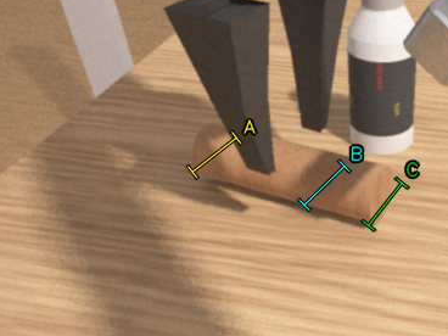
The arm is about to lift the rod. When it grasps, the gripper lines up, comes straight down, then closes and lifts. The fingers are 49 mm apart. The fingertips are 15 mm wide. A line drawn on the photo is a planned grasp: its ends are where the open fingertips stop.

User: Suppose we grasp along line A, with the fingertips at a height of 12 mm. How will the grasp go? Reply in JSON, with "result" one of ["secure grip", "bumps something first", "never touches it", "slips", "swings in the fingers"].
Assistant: {"result": "secure grip"}
